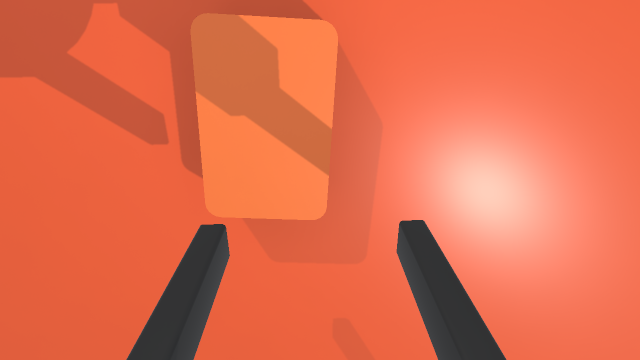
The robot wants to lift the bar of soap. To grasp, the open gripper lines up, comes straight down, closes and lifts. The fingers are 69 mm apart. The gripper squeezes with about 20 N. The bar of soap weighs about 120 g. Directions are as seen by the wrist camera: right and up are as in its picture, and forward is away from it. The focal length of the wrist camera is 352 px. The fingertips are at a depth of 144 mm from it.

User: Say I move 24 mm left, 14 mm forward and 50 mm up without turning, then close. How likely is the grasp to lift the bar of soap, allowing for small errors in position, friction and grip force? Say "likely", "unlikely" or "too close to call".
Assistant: too close to call

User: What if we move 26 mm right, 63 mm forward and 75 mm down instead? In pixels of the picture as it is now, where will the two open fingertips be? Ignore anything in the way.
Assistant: (301, 348) and (418, 345)

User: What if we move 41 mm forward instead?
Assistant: (248, 226) and (380, 223)

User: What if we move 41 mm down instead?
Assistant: (228, 340) and (397, 335)

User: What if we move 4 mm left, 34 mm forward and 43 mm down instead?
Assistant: (238, 313) and (375, 309)

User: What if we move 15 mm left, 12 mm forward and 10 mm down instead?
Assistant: (202, 256) and (358, 253)

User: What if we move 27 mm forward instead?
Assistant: (242, 230) and (385, 227)

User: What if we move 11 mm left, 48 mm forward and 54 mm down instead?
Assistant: (231, 324) and (357, 321)
